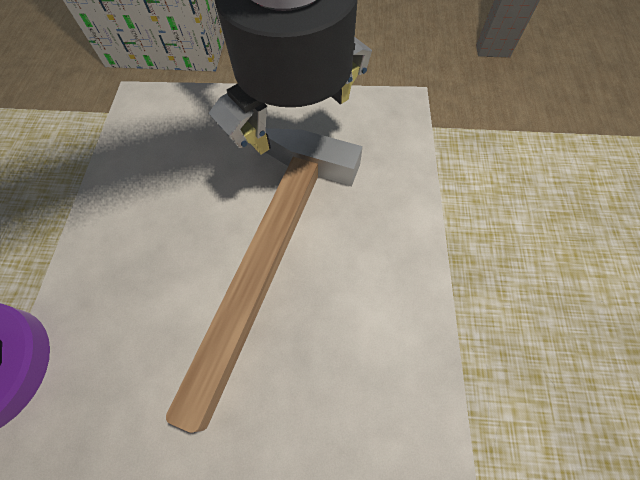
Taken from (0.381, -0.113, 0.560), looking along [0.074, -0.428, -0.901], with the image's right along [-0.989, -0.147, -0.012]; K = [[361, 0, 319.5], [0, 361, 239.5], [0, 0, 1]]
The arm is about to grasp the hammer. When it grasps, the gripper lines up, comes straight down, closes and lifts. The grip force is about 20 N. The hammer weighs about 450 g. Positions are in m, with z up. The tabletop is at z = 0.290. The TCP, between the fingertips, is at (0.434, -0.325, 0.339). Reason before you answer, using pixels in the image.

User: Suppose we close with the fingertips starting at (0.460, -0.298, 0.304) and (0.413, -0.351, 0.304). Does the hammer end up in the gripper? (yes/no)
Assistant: Open fingertips: (265, 167) and (327, 127)
Their height above the table: 0.014 m
Way in: clear.
The fingers overlap it by 0.012 m from their tips.
Width at the pads: 0.035 m
Once gripped, the pads press on it about 10° from head-on.
Weight: about 450 g
Center of mass: (307, 168), 0.023 m horizontally from the middle of where it's gripped
The pads can hold that.
Answer: yes
